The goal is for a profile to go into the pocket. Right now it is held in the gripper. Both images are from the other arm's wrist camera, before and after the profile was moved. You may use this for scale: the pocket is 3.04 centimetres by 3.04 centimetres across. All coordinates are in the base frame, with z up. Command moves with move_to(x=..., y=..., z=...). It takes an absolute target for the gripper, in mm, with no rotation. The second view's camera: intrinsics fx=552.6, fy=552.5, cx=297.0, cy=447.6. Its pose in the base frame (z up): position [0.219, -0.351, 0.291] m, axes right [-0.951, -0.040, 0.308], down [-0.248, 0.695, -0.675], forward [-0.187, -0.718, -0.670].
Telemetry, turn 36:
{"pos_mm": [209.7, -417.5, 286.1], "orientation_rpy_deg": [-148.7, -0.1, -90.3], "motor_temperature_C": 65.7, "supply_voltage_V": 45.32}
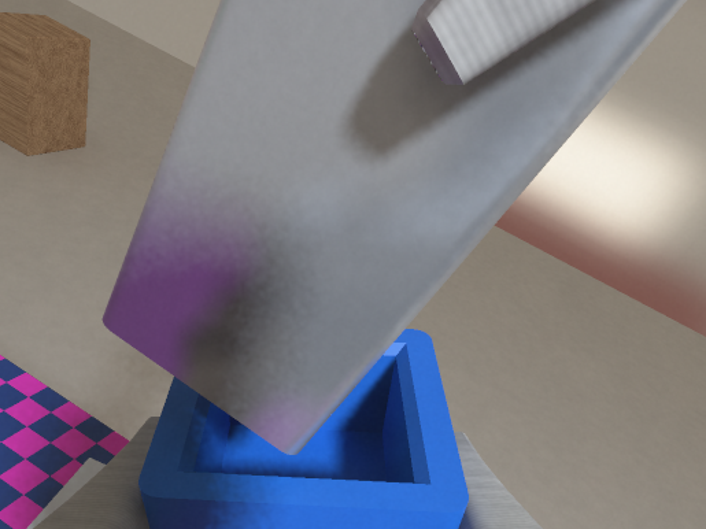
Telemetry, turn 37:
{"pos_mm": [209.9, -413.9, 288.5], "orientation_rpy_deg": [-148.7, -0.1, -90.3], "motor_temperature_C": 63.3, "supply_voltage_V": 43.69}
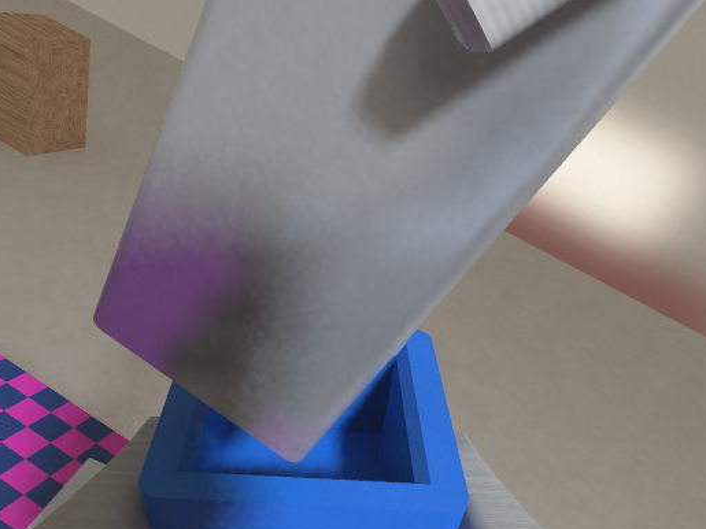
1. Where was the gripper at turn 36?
[209.7, -417.5, 286.1]

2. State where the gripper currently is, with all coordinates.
[209.9, -413.9, 288.5]

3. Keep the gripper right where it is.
move_to(x=209.9, y=-413.9, z=288.5)
